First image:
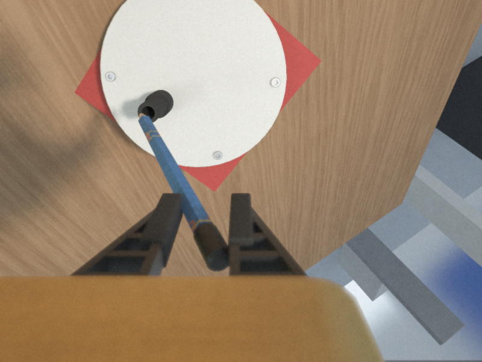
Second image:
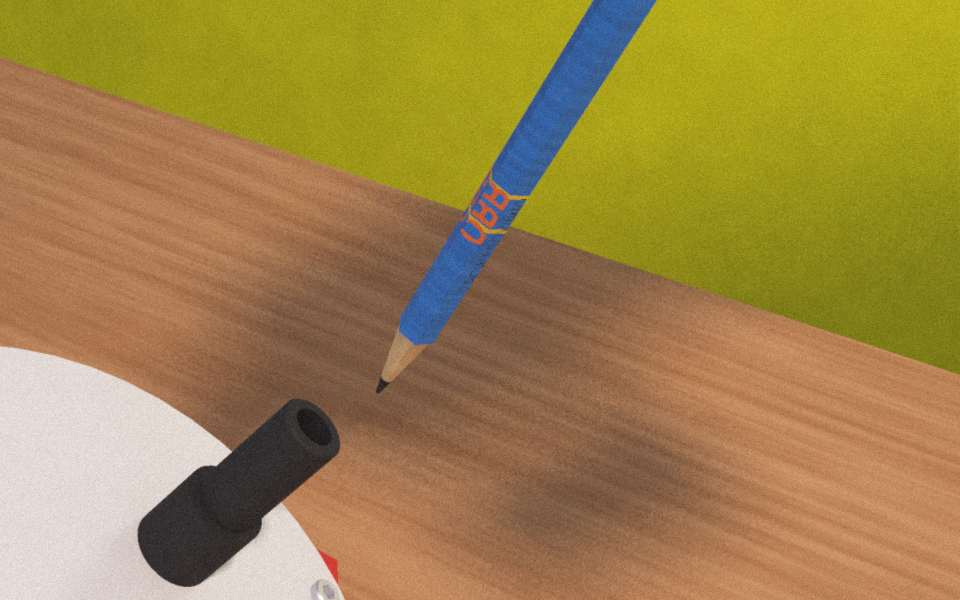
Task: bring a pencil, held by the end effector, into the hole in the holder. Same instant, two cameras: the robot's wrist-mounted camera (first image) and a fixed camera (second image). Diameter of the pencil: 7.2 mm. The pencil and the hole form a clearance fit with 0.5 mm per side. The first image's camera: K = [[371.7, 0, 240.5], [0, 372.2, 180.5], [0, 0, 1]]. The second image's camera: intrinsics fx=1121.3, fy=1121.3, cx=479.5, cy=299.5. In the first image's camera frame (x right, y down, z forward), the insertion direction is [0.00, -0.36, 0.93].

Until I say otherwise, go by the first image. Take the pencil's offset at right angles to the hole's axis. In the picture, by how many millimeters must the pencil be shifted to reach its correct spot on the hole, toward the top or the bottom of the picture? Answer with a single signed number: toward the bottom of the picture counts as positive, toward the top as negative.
+2.6 mm
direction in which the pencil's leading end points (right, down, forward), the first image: [-0.37, -0.41, 0.83]
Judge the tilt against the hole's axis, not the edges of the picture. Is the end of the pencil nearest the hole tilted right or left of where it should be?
left
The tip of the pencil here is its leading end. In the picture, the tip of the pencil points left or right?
left
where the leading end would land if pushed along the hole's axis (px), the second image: (323, 438)
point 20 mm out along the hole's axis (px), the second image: (389, 361)
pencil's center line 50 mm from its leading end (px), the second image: (504, 191)
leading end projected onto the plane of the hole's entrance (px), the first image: (146, 108)
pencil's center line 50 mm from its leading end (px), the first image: (155, 141)
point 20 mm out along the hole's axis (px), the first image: (139, 119)
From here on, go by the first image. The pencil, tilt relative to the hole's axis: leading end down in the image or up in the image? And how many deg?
up, 5 degrees
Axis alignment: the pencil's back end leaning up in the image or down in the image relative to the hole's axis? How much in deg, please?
down, 5 degrees
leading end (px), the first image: (140, 113)
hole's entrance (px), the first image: (148, 112)
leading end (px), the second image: (377, 391)
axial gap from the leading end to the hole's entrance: 14.5 mm
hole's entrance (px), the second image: (314, 426)
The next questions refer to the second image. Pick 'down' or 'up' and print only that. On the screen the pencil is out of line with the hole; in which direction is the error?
down
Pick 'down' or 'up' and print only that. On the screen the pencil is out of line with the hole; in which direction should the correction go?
up
